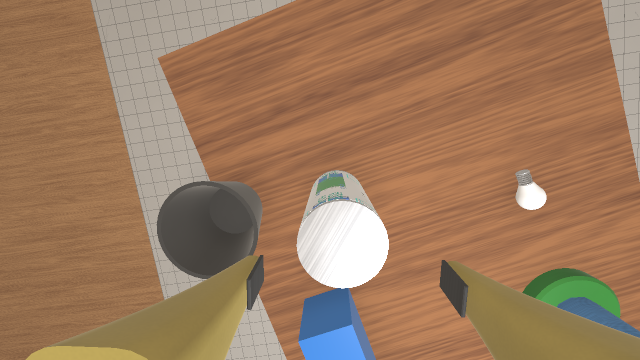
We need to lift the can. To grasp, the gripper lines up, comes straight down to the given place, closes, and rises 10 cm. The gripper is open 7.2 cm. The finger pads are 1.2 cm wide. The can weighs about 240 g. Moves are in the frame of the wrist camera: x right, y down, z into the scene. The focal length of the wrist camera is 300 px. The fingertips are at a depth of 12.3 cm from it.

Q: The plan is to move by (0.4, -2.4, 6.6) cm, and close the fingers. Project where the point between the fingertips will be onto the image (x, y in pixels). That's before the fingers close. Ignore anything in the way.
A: (347, 200)

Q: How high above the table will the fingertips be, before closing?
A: 11.5 cm

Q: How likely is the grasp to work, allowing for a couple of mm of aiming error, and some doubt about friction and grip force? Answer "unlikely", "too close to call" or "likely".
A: unlikely

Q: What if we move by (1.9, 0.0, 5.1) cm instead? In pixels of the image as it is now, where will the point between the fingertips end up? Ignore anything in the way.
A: (375, 243)

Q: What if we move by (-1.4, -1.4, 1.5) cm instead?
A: (316, 229)

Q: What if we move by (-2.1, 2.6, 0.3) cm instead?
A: (299, 330)
